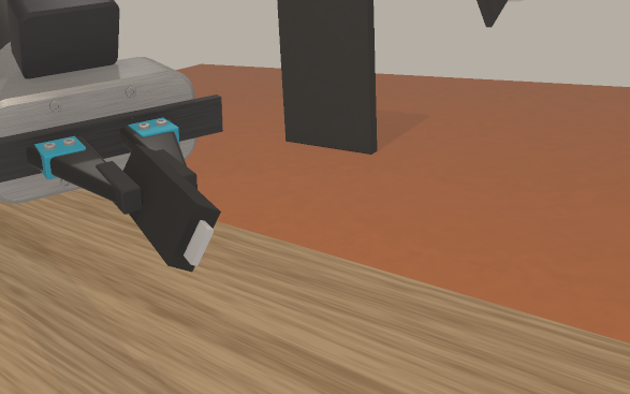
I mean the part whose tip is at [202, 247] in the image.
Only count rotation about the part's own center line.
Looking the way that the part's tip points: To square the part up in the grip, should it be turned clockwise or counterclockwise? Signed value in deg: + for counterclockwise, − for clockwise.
-30
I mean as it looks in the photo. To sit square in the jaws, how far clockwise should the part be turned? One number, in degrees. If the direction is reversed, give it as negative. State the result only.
-30
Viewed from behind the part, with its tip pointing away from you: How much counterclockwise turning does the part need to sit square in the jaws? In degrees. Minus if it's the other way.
-30
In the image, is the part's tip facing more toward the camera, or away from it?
Toward
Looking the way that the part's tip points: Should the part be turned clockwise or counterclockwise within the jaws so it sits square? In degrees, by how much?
Clockwise, 30°
